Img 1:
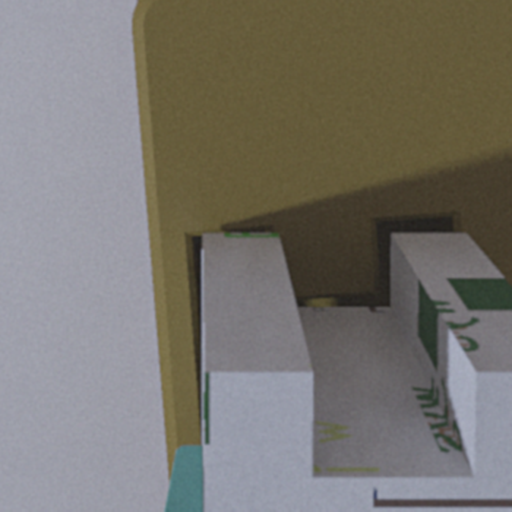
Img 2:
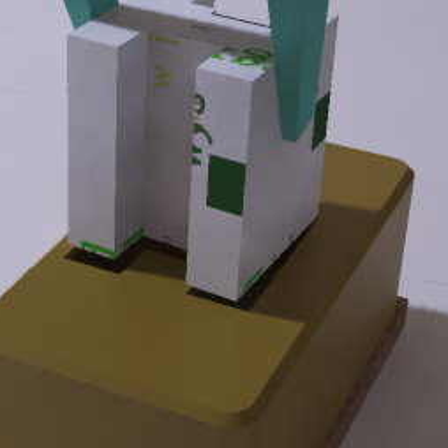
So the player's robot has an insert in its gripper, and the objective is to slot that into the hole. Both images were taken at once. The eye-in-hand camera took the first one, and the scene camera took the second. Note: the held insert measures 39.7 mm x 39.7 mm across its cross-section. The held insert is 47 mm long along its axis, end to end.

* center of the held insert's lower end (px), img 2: (196, 229)
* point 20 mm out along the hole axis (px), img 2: (200, 155)
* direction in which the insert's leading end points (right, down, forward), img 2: [-0.03, 0.88, 0.48]
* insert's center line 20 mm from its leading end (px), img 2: (200, 147)
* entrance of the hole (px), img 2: (195, 236)

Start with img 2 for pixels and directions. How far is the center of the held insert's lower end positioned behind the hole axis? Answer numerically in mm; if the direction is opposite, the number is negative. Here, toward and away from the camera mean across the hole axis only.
0
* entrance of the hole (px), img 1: (331, 356)
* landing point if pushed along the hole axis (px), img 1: (331, 356)
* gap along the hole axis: 2 mm
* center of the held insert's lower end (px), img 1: (333, 361)

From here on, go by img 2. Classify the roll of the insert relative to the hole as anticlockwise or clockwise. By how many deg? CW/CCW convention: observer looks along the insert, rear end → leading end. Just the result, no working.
4.4° clockwise

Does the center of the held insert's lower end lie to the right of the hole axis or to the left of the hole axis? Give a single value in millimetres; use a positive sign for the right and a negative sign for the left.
0
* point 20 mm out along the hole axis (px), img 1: (351, 419)
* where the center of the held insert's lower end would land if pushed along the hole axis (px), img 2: (195, 236)
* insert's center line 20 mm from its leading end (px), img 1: (353, 427)
